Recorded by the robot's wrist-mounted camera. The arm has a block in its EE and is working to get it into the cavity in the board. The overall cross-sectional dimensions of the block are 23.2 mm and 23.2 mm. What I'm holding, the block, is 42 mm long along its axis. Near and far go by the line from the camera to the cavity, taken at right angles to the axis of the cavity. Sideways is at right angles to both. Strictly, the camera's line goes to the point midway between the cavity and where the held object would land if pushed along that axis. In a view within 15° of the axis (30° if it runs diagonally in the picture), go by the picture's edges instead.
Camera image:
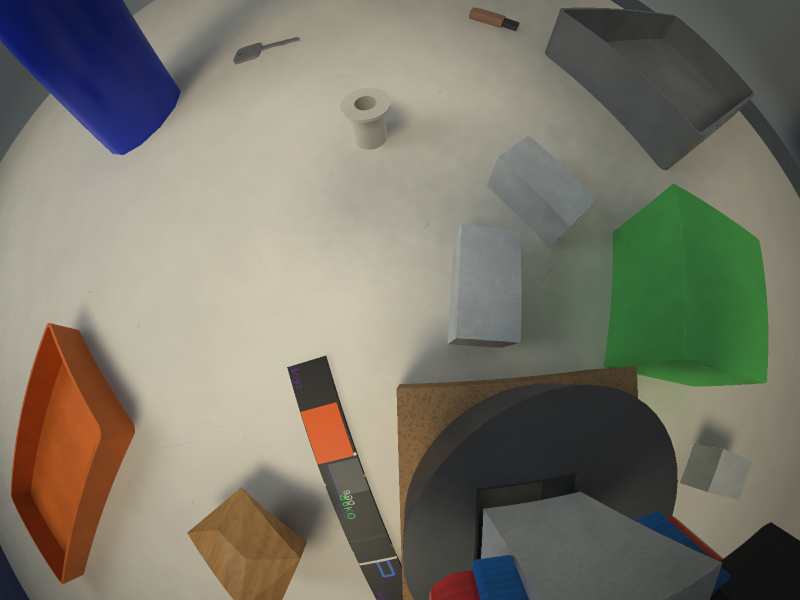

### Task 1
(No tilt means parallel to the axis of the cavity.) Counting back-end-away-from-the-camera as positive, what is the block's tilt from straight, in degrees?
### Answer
-1.6 degrees
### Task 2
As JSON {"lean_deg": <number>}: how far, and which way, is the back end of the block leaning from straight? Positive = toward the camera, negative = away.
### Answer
{"lean_deg": 1.6}
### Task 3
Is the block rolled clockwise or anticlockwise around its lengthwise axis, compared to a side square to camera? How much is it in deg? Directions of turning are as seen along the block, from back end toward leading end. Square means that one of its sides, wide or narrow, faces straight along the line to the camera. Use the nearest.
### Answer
34.3° clockwise
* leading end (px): (531, 545)
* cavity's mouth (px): (528, 529)
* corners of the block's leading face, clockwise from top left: (483, 508), (580, 491), (570, 572), (478, 591)
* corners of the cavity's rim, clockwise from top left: (479, 491), (577, 475), (568, 557), (476, 576)
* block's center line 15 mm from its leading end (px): (557, 576)
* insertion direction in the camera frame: [0.03, 0.22, 0.97]
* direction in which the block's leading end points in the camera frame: [0.02, 0.26, 0.97]
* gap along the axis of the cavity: 7.5 mm
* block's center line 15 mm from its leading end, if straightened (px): (556, 579)
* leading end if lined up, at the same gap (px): (539, 542)
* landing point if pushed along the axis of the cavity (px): (521, 531)
